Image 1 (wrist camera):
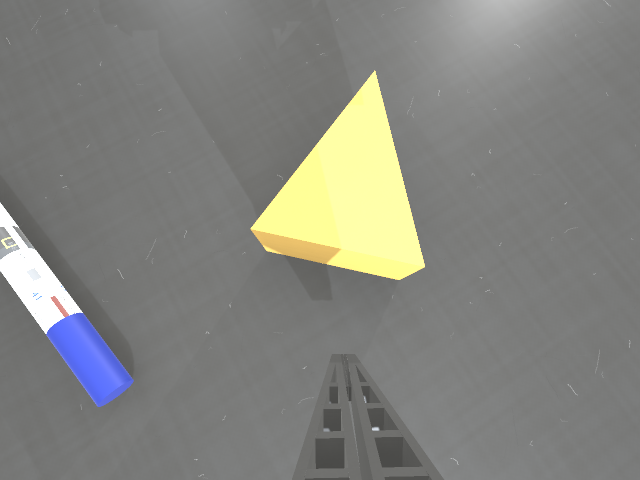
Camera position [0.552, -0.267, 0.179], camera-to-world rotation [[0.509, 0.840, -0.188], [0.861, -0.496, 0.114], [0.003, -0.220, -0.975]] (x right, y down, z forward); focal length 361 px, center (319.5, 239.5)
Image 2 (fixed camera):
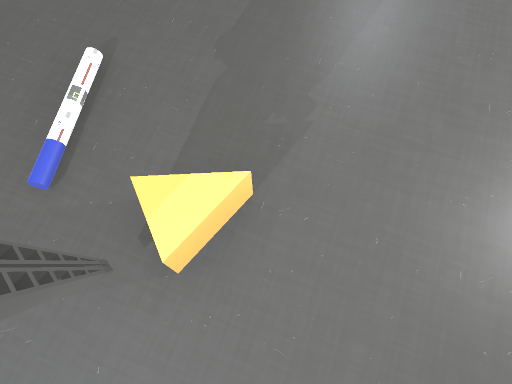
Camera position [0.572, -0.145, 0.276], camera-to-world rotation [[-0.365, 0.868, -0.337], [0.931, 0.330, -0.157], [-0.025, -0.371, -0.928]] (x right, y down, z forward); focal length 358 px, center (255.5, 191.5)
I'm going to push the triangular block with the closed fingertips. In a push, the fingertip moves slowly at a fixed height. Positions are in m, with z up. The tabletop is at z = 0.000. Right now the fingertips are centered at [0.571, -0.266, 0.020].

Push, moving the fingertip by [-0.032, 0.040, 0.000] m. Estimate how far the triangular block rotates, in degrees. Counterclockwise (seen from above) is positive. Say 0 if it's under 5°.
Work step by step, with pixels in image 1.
The push goes from [343, 360] to [381, 248].
In image 1, it goes mostly up.
The center of mass is at [346, 202].
The push's line passes right of the center of mass.
Pushing up, right of the center of mass, turns it counterclockwise.
Answer: 14
